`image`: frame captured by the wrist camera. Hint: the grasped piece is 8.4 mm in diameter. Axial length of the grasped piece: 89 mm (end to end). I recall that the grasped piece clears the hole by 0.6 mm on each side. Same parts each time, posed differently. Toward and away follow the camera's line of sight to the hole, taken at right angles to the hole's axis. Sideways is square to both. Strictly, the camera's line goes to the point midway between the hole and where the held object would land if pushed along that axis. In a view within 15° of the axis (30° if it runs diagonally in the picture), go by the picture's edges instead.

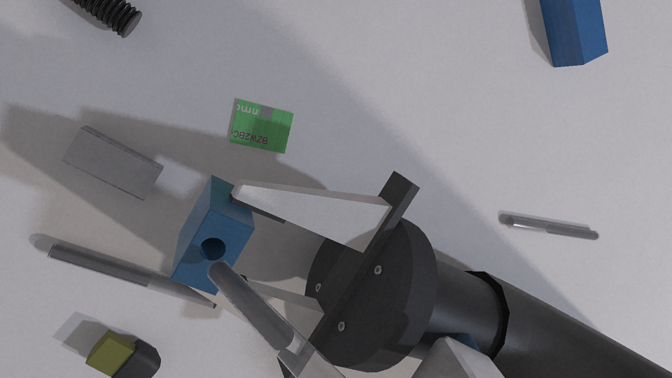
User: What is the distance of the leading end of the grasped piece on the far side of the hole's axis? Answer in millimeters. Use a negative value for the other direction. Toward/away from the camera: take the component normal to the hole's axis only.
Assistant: 4.3
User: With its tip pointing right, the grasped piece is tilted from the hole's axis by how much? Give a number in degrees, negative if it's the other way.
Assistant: -21
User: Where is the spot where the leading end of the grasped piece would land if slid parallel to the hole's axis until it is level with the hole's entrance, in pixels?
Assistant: (217, 259)
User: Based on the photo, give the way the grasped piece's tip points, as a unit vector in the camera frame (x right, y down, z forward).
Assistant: [-0.59, -0.24, 0.77]

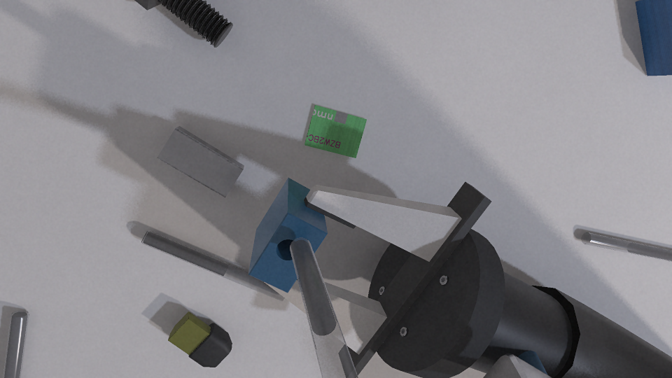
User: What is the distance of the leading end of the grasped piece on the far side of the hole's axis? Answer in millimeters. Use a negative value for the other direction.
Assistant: -4.4
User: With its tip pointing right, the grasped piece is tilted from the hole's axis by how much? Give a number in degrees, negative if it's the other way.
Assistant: -7
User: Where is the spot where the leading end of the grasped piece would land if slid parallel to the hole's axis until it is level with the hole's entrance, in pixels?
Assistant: (299, 240)
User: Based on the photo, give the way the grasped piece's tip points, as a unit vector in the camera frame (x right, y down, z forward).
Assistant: [-0.22, -0.33, 0.92]

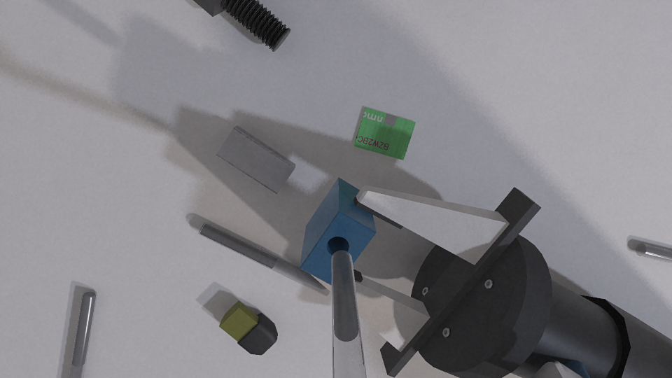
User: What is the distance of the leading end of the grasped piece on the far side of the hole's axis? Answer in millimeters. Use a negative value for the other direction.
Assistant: -0.5
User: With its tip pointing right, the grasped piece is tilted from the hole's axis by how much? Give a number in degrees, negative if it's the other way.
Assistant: -1
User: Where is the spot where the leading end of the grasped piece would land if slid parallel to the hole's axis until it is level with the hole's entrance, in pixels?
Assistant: (341, 245)
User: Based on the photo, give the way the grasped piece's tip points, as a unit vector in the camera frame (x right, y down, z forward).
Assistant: [-0.02, -0.26, 0.97]

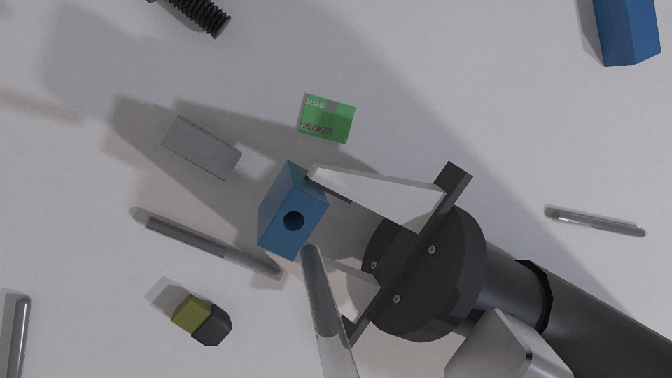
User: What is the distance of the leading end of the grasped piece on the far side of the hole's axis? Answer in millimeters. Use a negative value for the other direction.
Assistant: 3.4
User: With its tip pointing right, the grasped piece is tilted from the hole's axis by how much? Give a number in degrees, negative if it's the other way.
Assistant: -1
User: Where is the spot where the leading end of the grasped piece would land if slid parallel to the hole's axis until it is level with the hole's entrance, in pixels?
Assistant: (303, 226)
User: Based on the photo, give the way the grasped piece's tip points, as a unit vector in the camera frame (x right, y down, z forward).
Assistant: [-0.18, -0.31, 0.94]

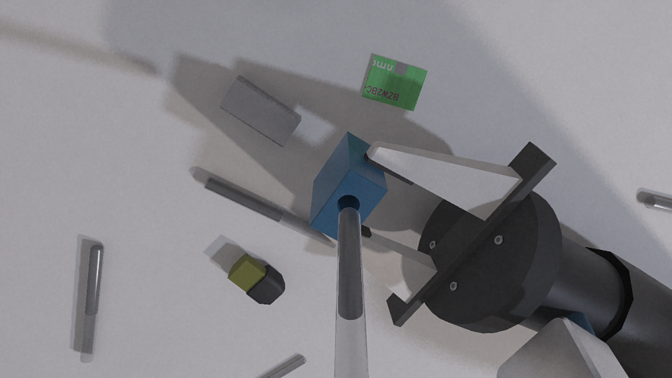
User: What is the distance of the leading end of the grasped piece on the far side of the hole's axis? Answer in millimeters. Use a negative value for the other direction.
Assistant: -3.2
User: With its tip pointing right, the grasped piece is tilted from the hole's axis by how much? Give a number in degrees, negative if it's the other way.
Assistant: 1
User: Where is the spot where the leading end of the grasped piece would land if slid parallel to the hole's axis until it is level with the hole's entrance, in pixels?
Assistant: (348, 198)
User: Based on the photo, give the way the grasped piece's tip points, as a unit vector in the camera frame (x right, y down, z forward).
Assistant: [0.02, -0.49, 0.87]

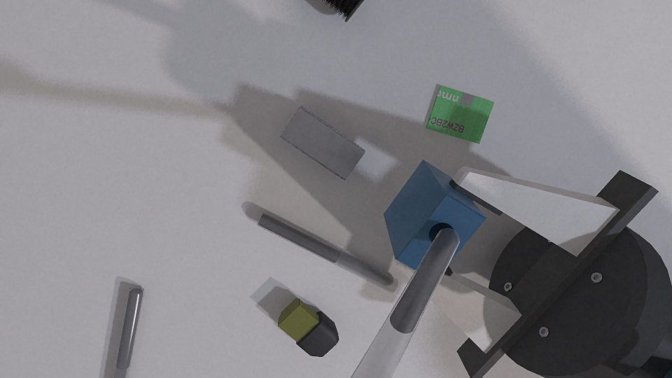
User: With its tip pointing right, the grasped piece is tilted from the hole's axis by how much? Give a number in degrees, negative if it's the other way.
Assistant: 28
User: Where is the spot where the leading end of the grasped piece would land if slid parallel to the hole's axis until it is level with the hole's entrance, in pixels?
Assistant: (447, 234)
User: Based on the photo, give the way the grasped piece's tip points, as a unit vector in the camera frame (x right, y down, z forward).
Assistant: [0.48, -0.39, 0.79]

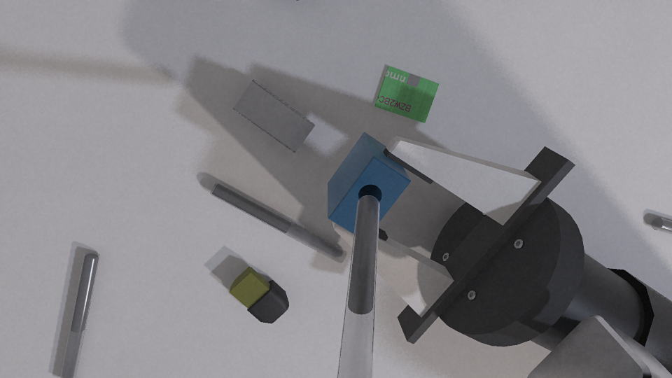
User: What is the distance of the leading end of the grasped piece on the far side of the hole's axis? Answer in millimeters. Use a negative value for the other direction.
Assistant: -1.9
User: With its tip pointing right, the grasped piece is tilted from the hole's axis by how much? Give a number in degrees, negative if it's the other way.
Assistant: 11
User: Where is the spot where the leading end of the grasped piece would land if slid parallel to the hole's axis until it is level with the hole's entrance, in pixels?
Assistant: (365, 192)
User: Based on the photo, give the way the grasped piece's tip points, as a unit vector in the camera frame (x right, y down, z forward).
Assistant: [0.11, -0.56, 0.82]

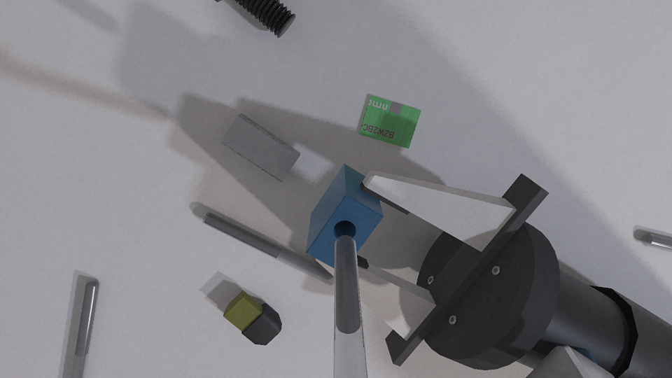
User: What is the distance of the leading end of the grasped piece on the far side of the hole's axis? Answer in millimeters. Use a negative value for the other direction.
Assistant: 0.0
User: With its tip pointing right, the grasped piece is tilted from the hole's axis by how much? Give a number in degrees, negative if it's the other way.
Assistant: 0
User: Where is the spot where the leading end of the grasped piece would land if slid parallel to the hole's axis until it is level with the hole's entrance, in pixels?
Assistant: (344, 230)
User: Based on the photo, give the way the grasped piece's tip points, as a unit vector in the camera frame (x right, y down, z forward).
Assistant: [0.00, -0.34, 0.94]
